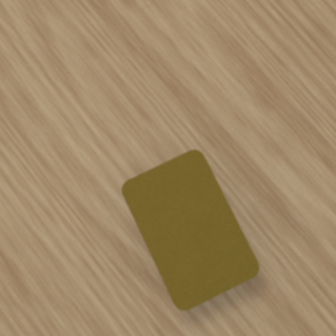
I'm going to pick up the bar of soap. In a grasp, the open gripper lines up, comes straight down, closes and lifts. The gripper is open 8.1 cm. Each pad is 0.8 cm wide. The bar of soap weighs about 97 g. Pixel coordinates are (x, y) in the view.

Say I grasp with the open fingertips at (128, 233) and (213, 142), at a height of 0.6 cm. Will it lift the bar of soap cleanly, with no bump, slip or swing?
Yes
